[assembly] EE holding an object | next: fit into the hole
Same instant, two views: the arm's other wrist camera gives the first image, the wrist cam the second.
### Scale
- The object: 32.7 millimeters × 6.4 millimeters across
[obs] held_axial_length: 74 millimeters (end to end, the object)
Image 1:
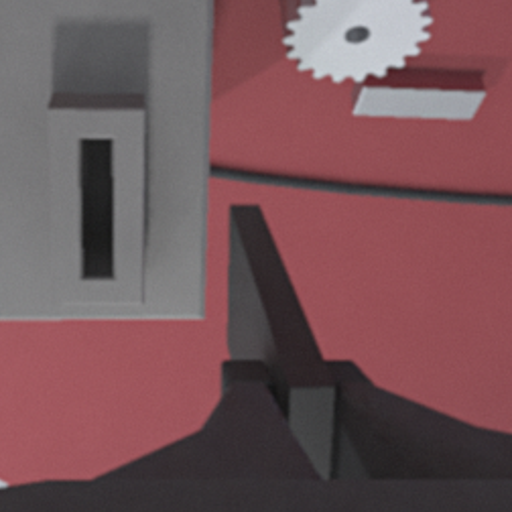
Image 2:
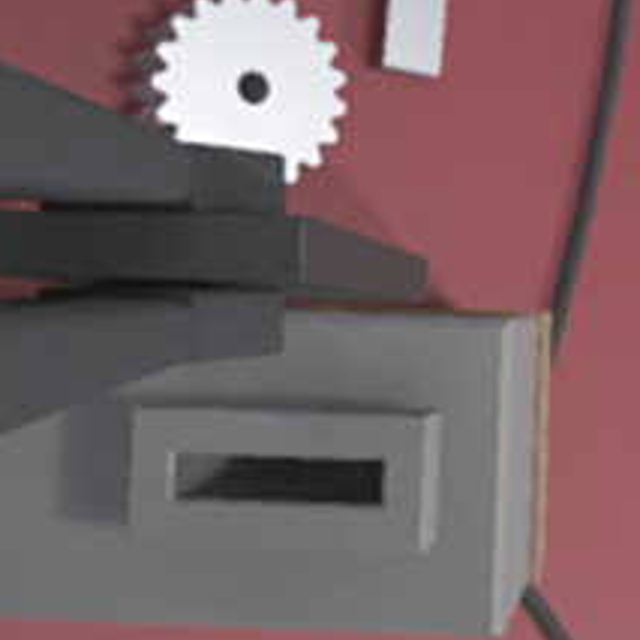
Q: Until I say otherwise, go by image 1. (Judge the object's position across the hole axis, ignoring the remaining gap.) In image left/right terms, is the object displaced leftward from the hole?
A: No

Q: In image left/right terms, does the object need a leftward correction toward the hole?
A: Yes

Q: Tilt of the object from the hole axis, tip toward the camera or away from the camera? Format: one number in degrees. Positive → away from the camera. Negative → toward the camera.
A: 0

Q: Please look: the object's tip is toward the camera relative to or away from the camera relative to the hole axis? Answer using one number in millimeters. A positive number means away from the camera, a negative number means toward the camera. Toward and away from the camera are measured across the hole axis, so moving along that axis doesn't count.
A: 12.1

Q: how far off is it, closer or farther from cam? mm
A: farther, 12.1 mm

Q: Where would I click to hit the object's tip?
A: (242, 275)

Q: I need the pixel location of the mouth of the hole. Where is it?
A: (97, 210)

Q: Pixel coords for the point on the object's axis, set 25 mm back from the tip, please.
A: (258, 328)

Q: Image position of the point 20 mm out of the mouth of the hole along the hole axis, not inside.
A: (93, 244)

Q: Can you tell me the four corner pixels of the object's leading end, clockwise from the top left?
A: (229, 204), (259, 203), (255, 342), (226, 343)

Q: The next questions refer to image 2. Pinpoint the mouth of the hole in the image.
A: (276, 479)

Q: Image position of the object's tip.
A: (318, 278)

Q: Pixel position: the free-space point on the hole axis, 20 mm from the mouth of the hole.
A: (240, 495)

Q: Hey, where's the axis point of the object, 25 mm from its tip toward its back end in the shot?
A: (273, 270)

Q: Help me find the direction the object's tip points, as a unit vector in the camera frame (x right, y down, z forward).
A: [0.04, 0.07, 1.00]

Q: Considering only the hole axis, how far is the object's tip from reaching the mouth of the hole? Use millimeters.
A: 15.4 mm

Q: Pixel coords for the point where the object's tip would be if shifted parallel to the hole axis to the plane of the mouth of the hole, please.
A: (341, 281)

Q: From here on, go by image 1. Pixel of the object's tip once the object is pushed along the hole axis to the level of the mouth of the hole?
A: (235, 247)

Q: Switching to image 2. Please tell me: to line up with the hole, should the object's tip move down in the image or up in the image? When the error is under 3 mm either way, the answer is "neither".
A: Down

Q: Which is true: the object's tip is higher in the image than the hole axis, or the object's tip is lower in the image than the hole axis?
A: Higher
